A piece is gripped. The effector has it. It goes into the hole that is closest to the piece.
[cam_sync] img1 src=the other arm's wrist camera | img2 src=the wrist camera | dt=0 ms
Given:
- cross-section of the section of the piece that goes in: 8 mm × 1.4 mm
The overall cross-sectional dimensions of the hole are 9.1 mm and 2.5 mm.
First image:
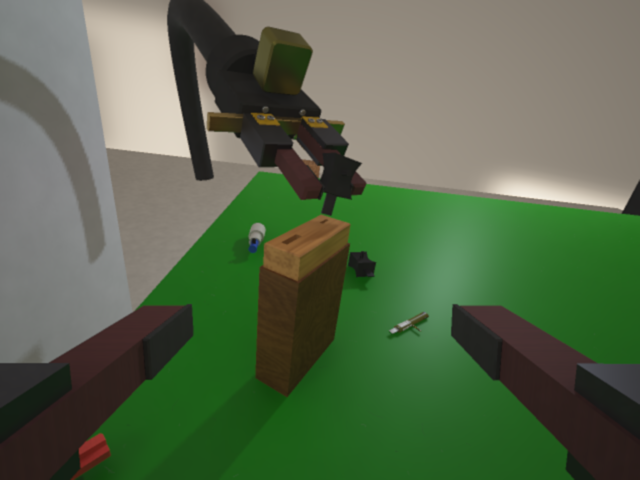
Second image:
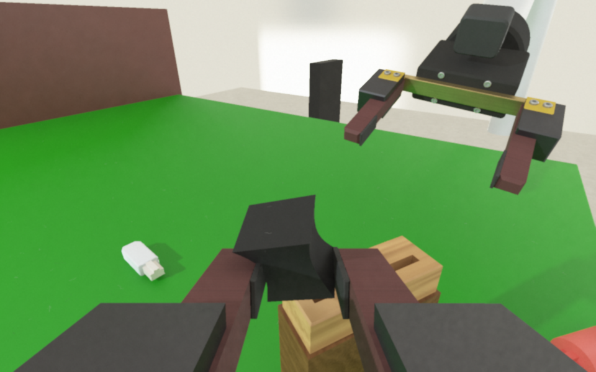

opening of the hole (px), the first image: [324, 221]
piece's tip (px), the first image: [326, 214]
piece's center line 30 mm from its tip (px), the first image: [338, 172]
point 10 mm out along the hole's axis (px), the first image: [326, 207]
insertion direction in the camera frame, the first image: [-0.11, 0.90, 0.42]
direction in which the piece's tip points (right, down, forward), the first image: [-0.27, 0.96, 0.10]
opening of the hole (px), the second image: [323, 296]
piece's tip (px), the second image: [315, 297]
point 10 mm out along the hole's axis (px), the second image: [324, 276]
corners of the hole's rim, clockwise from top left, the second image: [311, 298], [332, 289], [335, 294], [314, 303]
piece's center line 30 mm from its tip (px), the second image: [287, 244]
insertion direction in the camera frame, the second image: [0.00, 0.88, 0.47]
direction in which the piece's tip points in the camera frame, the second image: [0.31, 0.75, 0.58]
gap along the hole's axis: 3.2 mm
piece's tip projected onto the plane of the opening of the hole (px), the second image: [315, 303]
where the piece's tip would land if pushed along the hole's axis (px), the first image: [325, 218]

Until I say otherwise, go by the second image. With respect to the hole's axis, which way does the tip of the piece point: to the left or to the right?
right

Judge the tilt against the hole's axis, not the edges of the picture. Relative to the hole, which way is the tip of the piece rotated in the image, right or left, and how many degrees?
Right, 17 degrees

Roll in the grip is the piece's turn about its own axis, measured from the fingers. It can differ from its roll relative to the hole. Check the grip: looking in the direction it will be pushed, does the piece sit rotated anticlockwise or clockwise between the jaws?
It sits rotated clockwise between the jaws.

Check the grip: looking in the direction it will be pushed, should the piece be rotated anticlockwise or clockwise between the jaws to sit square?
It should be rotated anticlockwise between the jaws.

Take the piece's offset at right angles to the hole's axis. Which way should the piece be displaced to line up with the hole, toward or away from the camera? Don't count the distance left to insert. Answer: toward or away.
away

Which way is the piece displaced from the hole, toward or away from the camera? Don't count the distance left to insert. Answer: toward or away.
toward

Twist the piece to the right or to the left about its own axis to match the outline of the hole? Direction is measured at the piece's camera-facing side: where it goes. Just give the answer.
right

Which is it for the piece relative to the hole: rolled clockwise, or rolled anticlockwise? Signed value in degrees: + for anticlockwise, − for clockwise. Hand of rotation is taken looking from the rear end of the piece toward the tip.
-36

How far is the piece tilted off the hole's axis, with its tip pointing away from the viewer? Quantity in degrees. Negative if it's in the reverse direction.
12

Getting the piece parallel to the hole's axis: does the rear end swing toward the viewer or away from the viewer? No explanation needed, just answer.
away

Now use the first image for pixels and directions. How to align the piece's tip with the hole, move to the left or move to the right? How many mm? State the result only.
left, 0.7 mm

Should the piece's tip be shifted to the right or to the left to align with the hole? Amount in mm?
left, 0.7 mm
